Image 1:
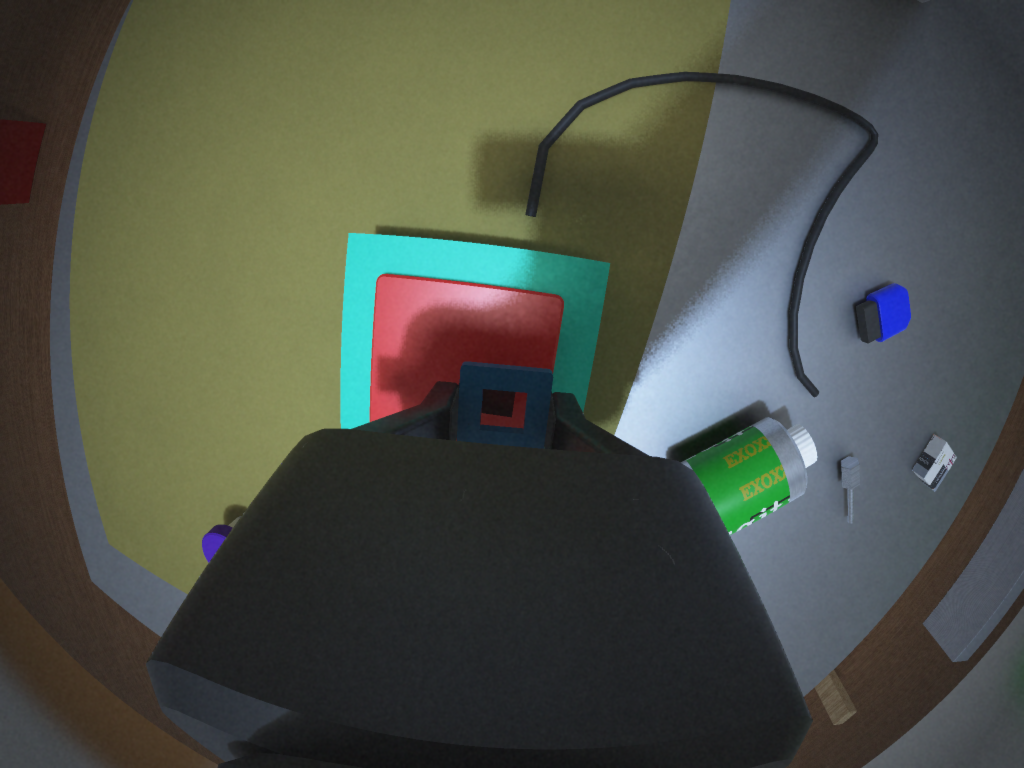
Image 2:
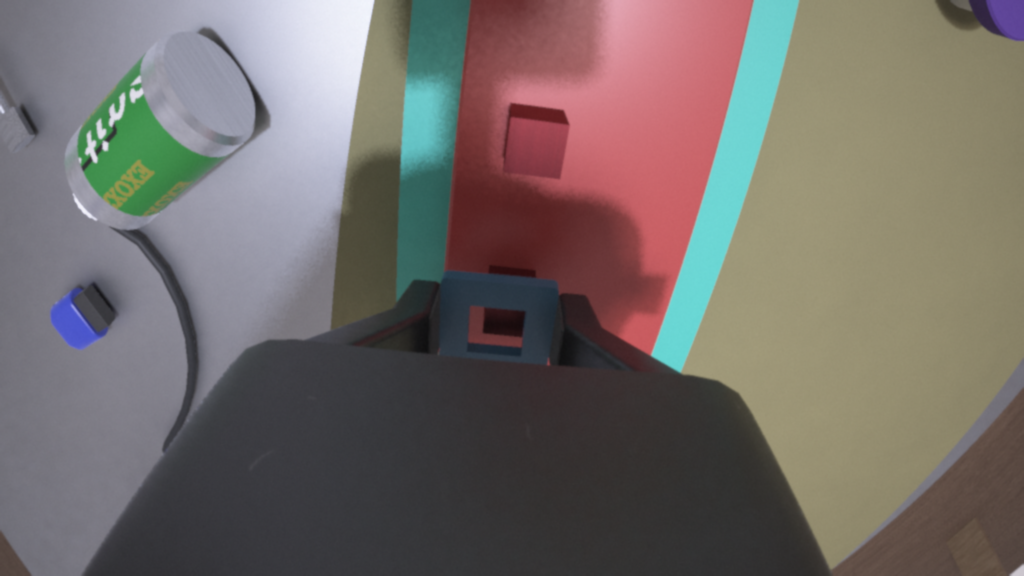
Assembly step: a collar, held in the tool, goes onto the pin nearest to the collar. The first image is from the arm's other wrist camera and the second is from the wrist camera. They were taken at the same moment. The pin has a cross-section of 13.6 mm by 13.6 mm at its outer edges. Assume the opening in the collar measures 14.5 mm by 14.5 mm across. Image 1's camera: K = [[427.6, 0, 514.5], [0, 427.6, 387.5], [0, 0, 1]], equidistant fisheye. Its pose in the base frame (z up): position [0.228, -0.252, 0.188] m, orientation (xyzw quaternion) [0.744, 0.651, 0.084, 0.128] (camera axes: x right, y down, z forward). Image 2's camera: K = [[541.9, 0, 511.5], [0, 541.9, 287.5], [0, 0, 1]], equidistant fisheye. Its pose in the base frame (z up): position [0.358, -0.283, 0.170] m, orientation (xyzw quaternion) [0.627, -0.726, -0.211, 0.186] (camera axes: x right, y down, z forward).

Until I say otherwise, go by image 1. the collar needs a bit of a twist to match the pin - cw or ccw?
cw
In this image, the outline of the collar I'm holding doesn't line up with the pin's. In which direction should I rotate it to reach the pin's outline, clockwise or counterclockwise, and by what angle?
Clockwise, 2°.
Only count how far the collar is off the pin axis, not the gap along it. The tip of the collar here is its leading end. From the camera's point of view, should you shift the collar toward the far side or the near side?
The near side
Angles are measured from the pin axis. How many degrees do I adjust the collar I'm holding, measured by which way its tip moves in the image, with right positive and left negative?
2°
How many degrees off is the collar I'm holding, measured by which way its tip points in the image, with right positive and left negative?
-2°
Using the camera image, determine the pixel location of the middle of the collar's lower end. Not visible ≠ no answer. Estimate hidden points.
(503, 406)
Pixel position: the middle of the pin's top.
(494, 396)
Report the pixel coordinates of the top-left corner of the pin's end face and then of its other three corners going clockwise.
(477, 374), (517, 380), (511, 417), (473, 411)
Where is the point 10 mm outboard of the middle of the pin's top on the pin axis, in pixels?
(492, 406)
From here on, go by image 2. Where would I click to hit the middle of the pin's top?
(509, 316)
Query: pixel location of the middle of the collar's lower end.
(496, 322)
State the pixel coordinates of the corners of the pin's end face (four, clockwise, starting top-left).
(487, 293), (538, 298), (530, 338), (482, 333)
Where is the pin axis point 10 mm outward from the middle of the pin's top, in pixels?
(509, 339)
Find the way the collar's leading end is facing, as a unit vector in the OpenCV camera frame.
[0.03, -0.50, 0.87]
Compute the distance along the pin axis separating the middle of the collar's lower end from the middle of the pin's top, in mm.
5.3 mm
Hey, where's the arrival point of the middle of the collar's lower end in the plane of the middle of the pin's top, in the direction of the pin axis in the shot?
(497, 311)
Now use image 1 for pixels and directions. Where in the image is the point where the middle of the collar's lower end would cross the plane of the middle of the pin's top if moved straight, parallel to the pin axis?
(504, 401)
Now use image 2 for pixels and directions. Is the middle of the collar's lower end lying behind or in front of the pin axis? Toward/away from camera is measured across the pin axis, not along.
in front
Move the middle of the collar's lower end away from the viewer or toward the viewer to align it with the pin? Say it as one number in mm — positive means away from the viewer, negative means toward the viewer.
+1.7
